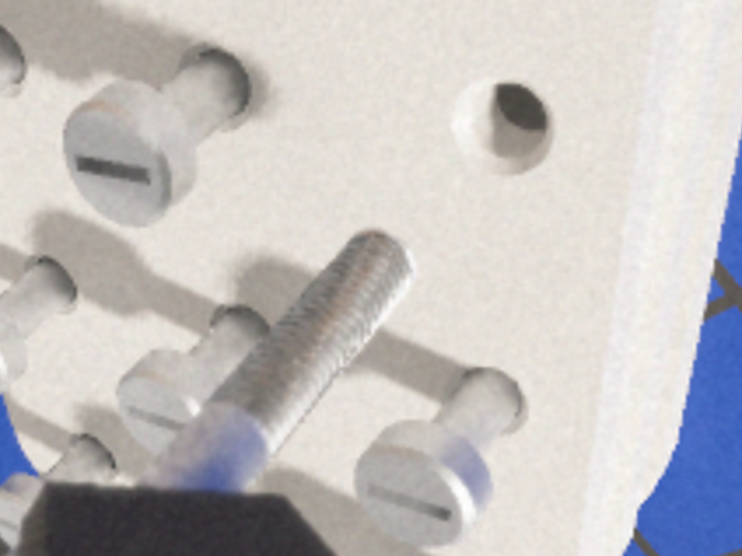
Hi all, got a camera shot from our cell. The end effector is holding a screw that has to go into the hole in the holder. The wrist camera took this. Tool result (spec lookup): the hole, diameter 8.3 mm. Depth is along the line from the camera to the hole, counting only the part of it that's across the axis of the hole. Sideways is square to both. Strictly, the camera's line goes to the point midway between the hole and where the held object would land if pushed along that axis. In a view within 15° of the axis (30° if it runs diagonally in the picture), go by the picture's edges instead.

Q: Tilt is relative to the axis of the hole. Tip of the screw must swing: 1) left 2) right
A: 2
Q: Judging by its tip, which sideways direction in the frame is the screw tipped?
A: Left
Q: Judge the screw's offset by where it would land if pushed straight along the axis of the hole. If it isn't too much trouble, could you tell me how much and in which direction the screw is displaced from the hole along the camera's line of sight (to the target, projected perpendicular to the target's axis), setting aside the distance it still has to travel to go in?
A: 8 mm away from the camera
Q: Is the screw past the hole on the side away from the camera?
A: Yes
